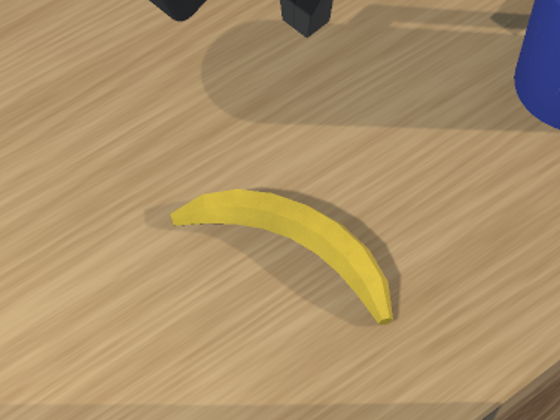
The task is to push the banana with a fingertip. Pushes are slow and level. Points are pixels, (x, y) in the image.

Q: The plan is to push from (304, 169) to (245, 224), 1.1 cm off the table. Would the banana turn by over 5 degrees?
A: Yes
